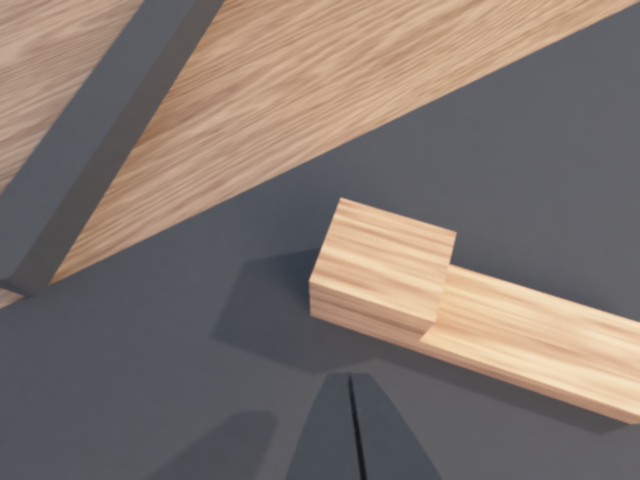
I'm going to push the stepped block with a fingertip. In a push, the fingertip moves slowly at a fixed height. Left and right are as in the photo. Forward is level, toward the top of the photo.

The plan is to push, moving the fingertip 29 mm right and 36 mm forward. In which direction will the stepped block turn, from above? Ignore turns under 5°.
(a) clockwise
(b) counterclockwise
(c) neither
a

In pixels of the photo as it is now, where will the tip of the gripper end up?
(425, 273)

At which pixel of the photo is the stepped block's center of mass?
(442, 303)
